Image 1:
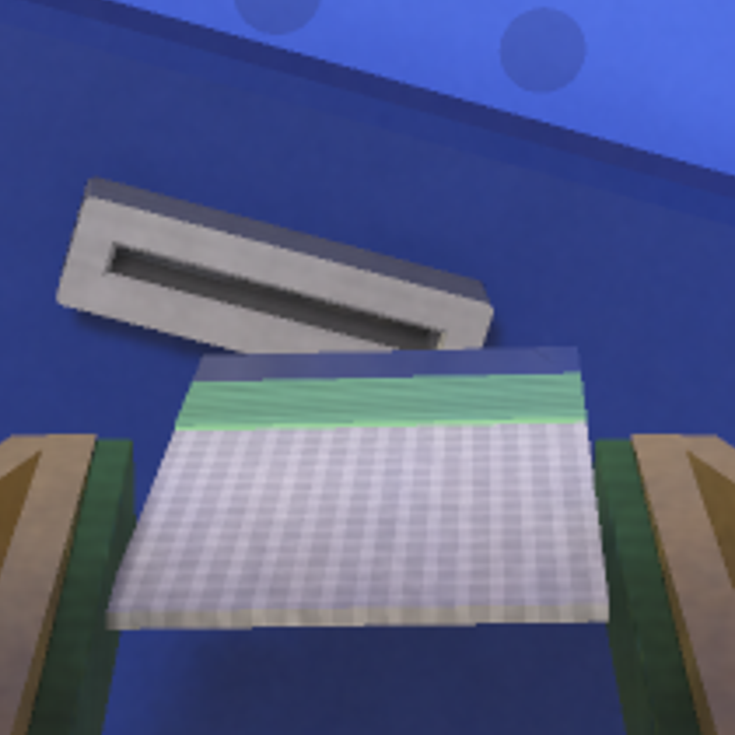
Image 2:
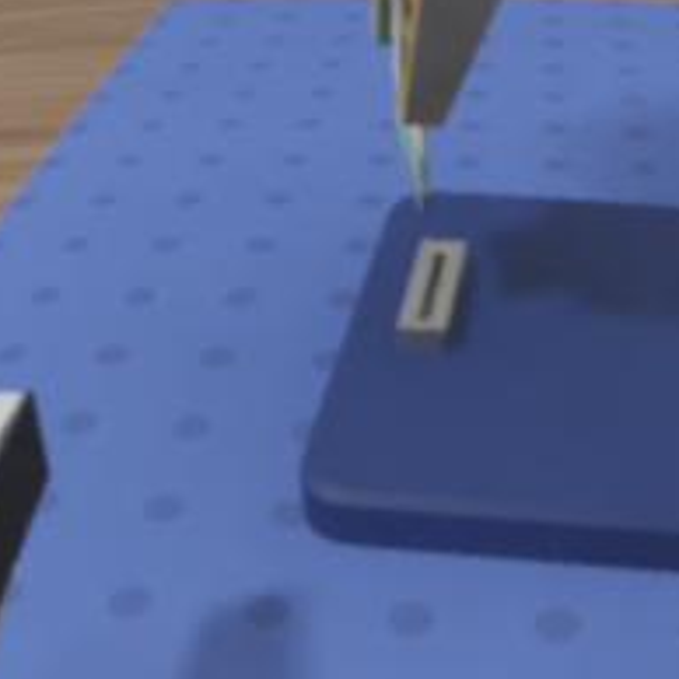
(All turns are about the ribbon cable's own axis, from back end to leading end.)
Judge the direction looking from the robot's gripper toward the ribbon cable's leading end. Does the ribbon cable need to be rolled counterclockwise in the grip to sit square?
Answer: no

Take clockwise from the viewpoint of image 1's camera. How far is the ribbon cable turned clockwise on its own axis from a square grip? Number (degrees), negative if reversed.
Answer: -3

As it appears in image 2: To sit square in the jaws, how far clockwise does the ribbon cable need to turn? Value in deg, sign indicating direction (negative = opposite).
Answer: 3
